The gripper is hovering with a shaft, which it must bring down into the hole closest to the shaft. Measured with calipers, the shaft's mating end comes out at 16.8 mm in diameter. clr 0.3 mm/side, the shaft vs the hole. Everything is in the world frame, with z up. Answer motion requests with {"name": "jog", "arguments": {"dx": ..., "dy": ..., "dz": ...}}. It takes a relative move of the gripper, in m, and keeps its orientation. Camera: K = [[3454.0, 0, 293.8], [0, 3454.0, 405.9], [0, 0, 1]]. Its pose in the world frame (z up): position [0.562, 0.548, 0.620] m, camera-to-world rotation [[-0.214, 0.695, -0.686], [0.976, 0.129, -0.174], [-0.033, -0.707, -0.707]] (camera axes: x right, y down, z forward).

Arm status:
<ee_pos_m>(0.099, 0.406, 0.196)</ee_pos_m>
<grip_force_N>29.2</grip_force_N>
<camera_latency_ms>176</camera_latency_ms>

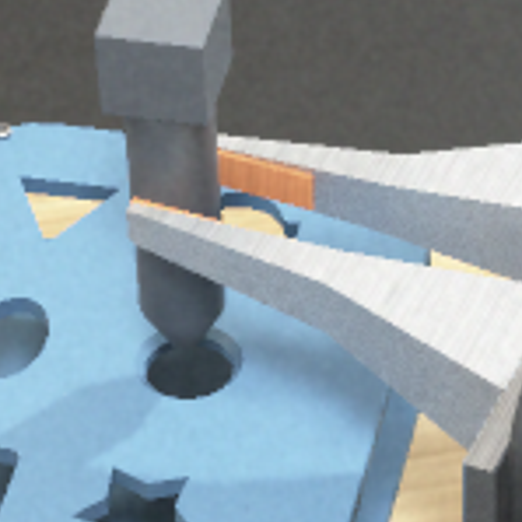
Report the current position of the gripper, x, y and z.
(0.099, 0.406, 0.196)
